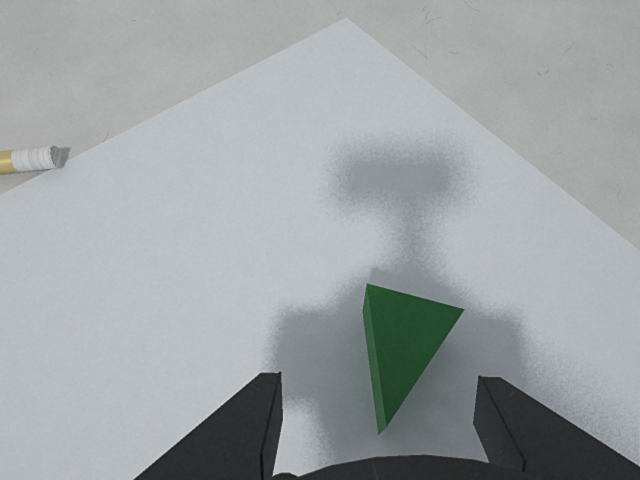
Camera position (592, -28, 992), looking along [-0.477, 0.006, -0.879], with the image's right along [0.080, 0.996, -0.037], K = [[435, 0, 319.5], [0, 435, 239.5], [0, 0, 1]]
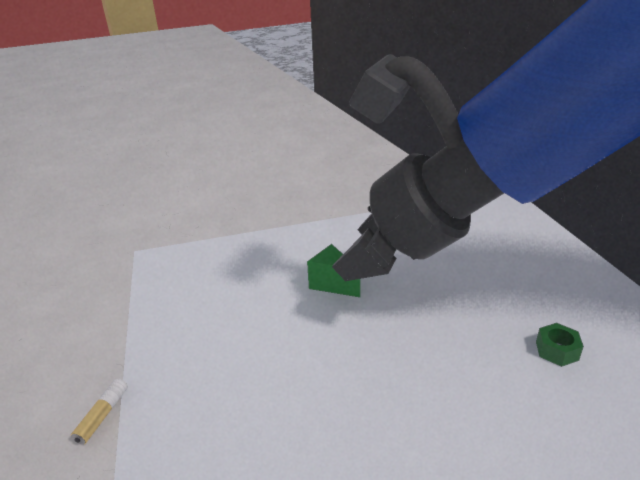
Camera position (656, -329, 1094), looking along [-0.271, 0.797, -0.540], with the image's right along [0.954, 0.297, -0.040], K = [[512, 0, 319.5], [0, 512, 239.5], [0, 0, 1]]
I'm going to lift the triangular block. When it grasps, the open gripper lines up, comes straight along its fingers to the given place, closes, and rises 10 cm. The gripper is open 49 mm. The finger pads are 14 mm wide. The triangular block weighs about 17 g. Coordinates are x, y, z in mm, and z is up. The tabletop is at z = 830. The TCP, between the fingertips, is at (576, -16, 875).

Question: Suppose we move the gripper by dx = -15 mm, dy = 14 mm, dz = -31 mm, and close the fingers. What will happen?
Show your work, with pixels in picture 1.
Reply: Open fingertips: (331, 360) and (479, 362)
Their height above the table: 14 mm
Way in: clear.
The fingers overlap it by 25 mm from their tips.
Width at the pads: 22 mm
Once gripped, the pads press on it about 20° from head-on.
Weight: about 17 g
Center of mass: (400, 347)
The pads can hold that.
Answer: It's held firmly, and lifts cleanly.

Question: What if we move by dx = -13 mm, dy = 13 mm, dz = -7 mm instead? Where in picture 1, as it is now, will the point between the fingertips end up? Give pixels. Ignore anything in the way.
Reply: (416, 348)

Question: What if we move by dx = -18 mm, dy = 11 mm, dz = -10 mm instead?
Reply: (404, 335)
